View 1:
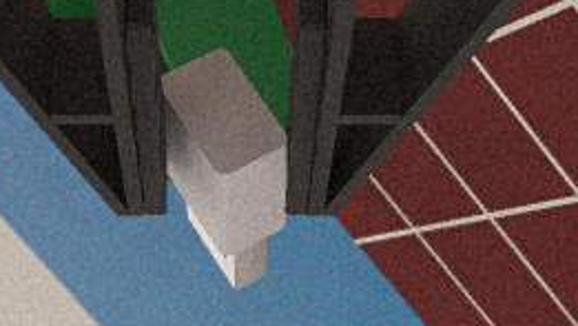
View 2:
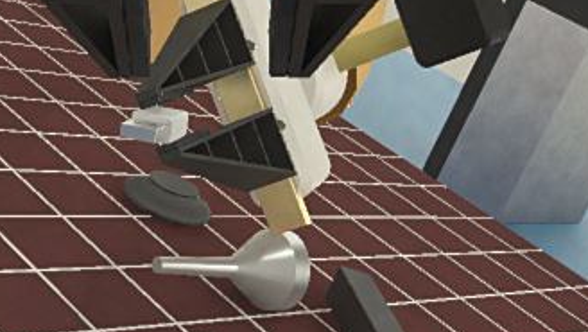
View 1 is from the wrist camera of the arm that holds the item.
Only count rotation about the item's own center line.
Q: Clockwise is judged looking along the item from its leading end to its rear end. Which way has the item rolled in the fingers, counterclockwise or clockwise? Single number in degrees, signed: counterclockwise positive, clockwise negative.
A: -30
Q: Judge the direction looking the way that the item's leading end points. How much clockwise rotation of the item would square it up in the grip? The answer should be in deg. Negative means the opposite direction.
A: 30
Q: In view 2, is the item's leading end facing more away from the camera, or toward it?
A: Toward
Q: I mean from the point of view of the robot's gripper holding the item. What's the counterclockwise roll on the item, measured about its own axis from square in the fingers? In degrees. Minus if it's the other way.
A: 30
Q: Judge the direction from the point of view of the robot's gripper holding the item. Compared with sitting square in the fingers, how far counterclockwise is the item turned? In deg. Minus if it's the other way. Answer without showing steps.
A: 30
